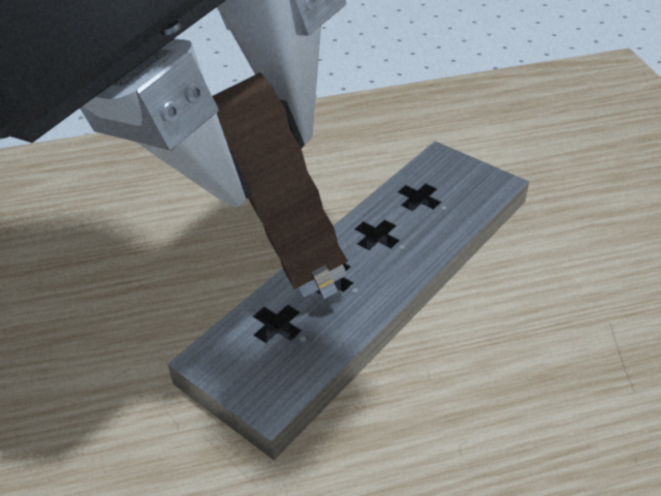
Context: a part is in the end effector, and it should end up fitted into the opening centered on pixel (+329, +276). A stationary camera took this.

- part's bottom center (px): (322, 282)
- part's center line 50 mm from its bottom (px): (269, 164)
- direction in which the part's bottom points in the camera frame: [0.31, 0.73, 0.61]
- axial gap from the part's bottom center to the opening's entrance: 0.0081 m
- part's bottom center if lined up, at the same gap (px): (329, 260)
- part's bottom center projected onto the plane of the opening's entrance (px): (323, 298)

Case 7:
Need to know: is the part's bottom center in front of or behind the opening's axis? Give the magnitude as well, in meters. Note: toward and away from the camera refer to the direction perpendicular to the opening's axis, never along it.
in front, 0.0105 m

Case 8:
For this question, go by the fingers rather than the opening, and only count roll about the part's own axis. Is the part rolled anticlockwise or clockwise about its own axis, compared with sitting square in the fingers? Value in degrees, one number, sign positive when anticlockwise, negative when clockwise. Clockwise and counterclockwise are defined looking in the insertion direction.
-28

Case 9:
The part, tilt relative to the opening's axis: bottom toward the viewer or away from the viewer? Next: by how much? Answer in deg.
toward, 5°

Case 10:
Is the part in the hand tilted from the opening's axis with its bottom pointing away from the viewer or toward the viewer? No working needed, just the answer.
toward

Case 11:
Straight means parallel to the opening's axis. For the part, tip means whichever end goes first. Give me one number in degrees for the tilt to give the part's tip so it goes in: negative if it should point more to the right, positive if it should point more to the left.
+17°

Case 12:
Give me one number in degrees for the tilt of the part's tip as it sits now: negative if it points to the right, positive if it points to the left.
-17°

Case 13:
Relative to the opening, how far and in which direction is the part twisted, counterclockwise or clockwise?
It's twisted 28° clockwise.
